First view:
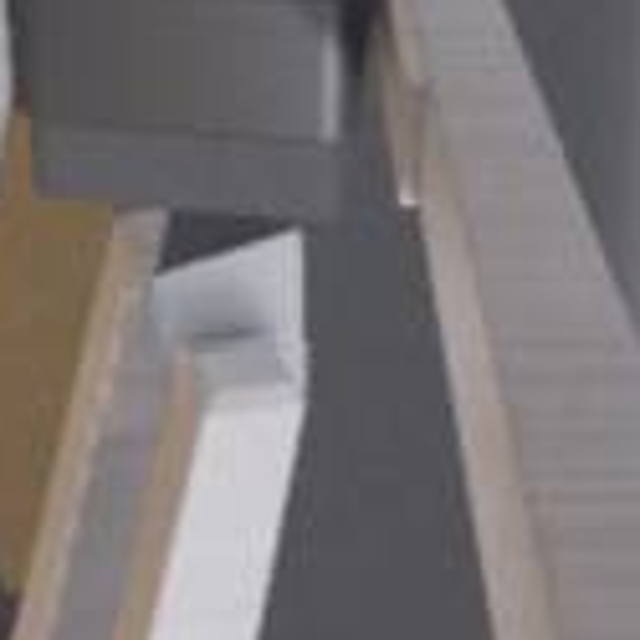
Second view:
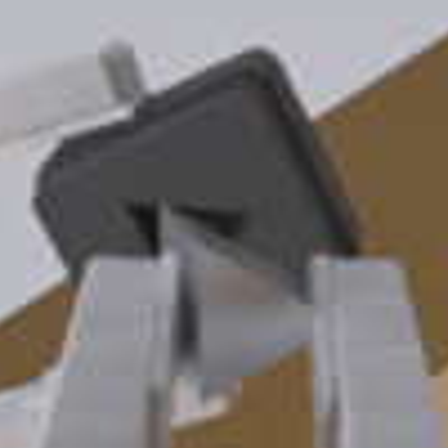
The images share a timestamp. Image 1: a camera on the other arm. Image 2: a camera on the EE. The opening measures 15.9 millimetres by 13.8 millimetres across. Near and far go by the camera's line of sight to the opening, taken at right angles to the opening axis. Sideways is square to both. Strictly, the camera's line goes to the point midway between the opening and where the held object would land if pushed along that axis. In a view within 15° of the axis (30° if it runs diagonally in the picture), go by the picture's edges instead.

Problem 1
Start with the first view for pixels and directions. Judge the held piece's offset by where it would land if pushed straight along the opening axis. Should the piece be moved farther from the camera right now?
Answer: No

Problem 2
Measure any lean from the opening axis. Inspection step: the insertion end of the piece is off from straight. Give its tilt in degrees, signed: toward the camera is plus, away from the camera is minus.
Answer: 16.2°

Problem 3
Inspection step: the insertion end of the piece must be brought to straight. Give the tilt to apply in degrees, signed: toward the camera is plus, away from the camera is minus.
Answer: -16.2°

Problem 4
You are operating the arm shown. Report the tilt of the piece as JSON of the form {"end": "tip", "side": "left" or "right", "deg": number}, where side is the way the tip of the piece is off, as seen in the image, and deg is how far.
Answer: {"end": "tip", "side": "left", "deg": 2.6}

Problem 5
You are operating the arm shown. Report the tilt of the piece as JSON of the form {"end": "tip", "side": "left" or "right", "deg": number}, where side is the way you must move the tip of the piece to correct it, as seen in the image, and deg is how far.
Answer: {"end": "tip", "side": "right", "deg": 2.6}

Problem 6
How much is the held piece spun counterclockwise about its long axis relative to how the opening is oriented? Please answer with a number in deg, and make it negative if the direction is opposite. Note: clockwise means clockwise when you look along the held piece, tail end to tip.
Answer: -27.3

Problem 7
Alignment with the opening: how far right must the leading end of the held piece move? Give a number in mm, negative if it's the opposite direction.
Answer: 0
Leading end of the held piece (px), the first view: (211, 219)
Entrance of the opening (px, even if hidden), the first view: (206, 112)
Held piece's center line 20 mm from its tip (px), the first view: (220, 332)
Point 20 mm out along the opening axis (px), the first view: (207, 281)
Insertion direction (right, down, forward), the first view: [-0.01, -0.88, -0.48]
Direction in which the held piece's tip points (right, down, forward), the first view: [-0.05, -0.71, -0.71]
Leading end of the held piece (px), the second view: (200, 271)
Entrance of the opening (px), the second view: (189, 245)
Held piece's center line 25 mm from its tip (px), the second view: (238, 315)
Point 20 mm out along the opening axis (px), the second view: (167, 298)
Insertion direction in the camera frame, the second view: [0.04, -0.30, 0.95]
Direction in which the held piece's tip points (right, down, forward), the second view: [-0.21, -0.17, 0.96]
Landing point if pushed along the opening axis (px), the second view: (214, 233)
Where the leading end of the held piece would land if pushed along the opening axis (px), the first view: (211, 93)

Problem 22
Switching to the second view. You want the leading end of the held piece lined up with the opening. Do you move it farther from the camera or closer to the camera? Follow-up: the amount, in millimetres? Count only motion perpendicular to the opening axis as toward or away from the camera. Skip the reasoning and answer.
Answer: Farther, 2 mm

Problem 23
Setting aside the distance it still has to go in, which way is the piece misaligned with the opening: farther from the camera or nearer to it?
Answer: Nearer

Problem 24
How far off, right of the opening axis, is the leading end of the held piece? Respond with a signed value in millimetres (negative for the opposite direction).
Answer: 2

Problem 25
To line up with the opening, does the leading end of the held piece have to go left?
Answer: Yes

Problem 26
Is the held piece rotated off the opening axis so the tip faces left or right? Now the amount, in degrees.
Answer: Left, 10.8 degrees
